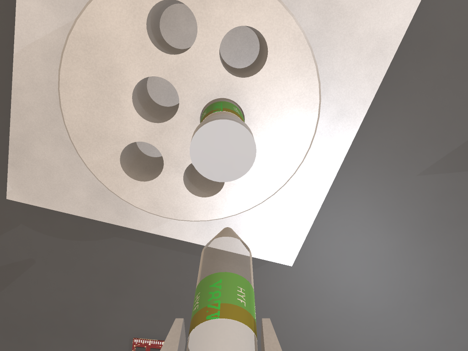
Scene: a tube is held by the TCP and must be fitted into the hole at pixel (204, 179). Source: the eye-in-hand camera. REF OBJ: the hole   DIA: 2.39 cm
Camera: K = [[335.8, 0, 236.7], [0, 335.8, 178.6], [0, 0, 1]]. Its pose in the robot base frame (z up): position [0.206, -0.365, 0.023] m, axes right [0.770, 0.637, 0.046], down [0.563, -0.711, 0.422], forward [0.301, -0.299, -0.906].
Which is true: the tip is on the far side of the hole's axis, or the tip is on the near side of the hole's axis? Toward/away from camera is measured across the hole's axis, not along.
Far side

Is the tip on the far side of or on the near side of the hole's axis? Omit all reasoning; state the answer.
Far side

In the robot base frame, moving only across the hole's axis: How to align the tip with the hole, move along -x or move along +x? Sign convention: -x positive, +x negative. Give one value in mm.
17.7

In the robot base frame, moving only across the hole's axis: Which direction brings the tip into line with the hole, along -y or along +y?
+y

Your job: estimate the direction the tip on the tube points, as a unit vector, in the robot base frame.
[0.04, 0.03, -1.00]

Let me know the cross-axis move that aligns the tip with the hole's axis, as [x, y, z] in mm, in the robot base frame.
[-17.7, 1.8, 0.0]

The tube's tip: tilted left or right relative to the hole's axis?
Right

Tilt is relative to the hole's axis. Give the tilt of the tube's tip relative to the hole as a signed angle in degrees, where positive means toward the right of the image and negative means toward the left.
+3°

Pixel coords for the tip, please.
[227, 231]

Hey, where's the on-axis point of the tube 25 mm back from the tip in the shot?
[226, 265]

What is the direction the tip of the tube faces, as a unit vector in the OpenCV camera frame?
[0.00, -0.42, 0.91]

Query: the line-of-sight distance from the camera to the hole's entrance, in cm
19.3 cm

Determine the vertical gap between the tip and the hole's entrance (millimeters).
35.5

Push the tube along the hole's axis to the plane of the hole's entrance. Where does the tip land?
[226, 198]

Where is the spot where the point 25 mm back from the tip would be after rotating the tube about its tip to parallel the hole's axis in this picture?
[228, 265]
